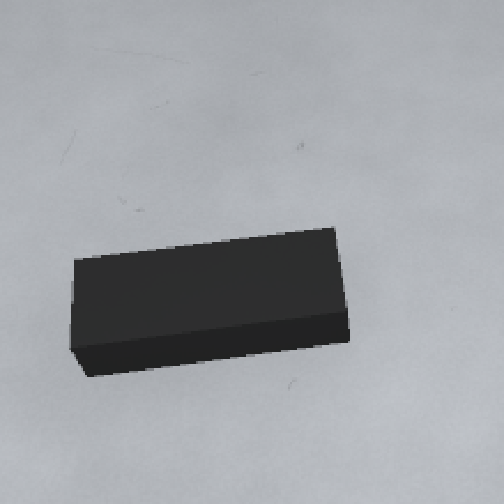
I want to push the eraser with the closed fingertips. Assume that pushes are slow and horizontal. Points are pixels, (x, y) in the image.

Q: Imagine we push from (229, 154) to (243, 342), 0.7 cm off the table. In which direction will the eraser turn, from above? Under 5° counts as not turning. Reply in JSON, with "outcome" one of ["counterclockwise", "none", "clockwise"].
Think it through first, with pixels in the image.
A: In the image, it goes mostly down.
The center of mass is at (213, 300).
The push's line passes right of the center of mass.
Pushing down, right of the center of mass, turns it clockwise.
Answer: {"outcome": "clockwise"}
